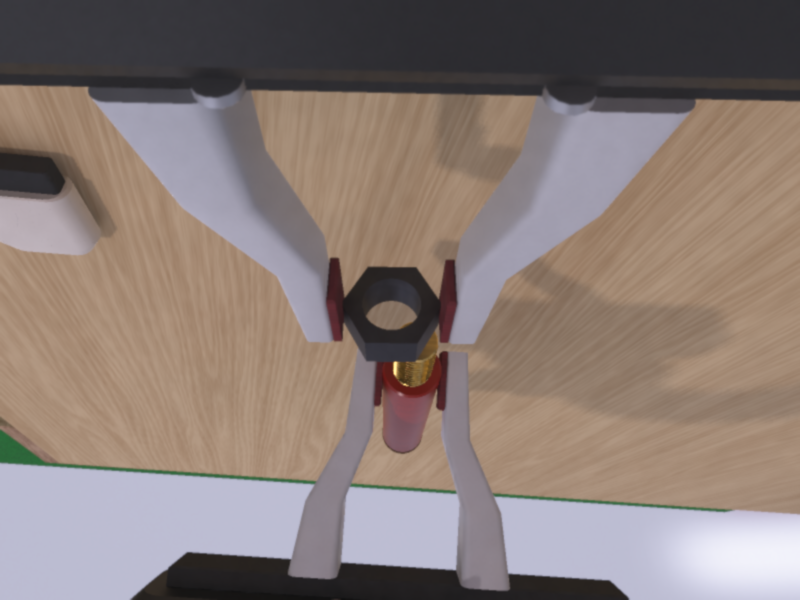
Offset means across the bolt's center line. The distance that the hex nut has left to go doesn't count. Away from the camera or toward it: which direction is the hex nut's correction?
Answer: Away from the camera.
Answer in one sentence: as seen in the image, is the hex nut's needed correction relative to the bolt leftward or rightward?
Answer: Its needed correction is rightward.
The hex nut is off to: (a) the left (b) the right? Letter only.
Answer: a
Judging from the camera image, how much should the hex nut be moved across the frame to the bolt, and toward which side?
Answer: 6.6 mm toward the right
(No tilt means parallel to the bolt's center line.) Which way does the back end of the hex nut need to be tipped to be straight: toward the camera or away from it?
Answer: The back end needs to be tipped toward the camera.
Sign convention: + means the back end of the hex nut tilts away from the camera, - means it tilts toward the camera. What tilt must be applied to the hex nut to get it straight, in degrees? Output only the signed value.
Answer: -3
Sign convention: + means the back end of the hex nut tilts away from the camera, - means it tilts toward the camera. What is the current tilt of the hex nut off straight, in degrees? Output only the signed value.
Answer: +3
